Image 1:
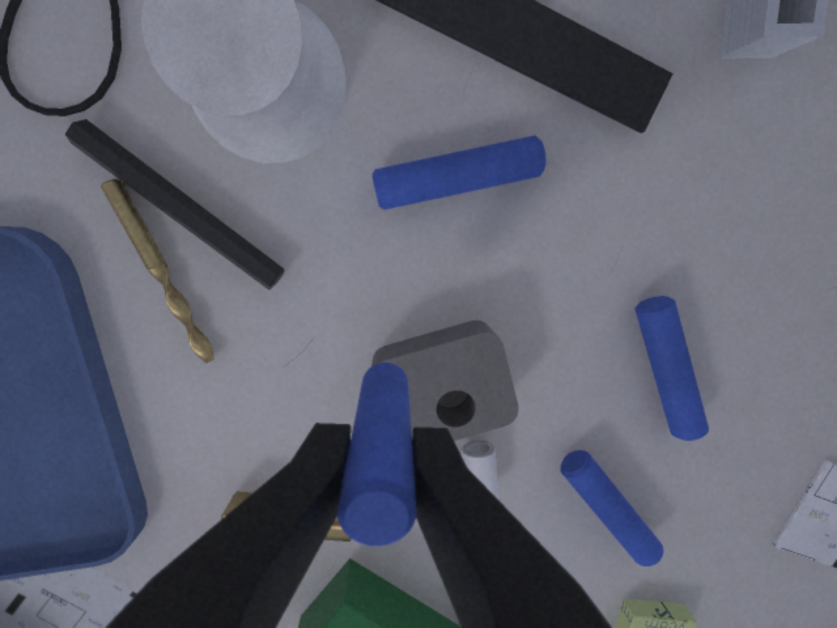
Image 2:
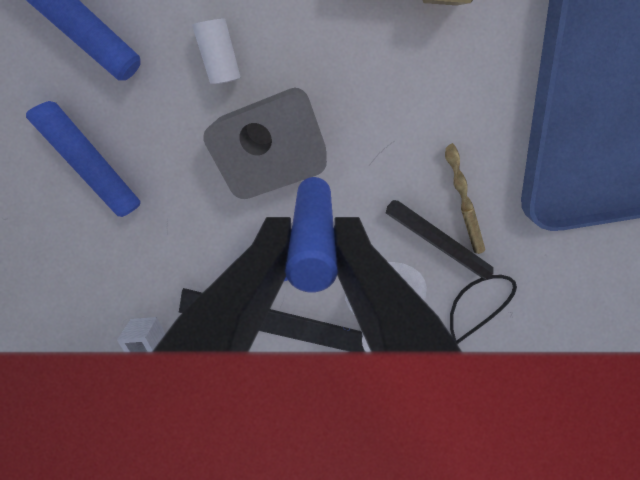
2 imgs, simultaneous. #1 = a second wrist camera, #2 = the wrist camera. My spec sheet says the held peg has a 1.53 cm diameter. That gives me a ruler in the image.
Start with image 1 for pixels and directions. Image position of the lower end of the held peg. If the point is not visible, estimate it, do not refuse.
(385, 382)
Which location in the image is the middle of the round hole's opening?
(455, 408)
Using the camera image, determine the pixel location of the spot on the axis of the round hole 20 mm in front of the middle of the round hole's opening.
(463, 433)
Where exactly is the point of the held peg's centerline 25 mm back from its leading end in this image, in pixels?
(383, 418)
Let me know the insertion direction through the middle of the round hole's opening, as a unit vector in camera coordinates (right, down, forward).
[-0.06, -0.21, 0.98]
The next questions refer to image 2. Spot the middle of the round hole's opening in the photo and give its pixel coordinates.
(255, 139)
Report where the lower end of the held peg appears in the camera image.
(314, 191)
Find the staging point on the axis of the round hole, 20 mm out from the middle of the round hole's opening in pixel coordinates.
(248, 152)
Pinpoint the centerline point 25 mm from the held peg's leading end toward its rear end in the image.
(313, 215)
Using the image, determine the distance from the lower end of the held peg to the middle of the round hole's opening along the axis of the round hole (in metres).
0.0212
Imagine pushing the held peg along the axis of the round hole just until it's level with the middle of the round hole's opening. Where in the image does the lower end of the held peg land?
(314, 174)
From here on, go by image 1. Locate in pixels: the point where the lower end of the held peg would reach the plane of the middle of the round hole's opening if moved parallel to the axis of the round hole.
(386, 362)
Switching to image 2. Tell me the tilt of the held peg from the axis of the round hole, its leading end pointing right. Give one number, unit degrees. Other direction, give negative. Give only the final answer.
1
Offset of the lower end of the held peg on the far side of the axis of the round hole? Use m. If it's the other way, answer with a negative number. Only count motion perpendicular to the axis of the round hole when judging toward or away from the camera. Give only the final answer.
0.0086
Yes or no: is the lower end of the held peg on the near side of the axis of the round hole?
no
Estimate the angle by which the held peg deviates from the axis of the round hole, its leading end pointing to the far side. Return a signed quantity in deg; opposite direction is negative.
2
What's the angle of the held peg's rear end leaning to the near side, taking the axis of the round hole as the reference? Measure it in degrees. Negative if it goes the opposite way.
2
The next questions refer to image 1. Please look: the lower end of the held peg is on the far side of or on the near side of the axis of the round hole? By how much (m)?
0.0240 m to the near side
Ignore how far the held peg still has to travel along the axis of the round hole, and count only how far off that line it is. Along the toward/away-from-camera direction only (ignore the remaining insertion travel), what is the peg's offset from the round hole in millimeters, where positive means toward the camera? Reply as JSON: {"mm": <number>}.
{"mm": 24.0}
